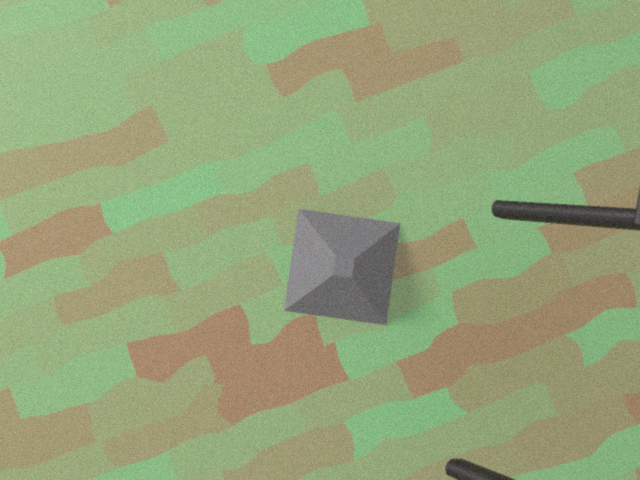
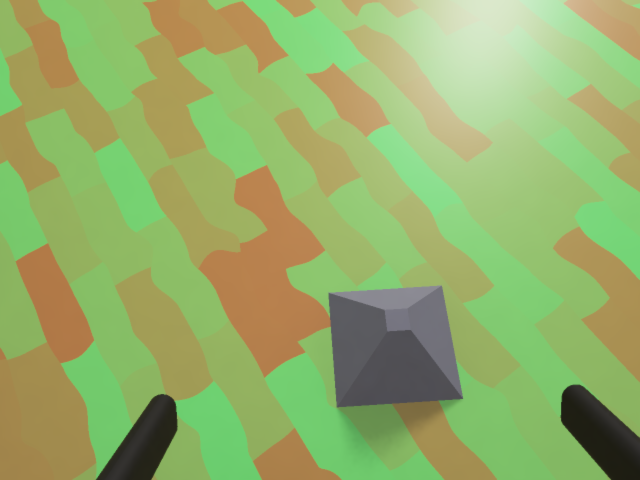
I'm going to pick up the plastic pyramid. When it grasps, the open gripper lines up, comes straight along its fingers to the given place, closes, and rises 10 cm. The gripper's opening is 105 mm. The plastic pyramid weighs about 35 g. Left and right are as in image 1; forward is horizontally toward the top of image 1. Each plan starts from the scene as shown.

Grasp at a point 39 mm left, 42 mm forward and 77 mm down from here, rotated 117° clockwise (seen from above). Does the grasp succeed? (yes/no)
no

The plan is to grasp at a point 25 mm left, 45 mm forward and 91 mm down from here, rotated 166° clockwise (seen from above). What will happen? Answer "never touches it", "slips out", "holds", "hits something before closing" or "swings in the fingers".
never touches it

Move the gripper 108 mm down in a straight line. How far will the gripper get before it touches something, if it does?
About 104 mm
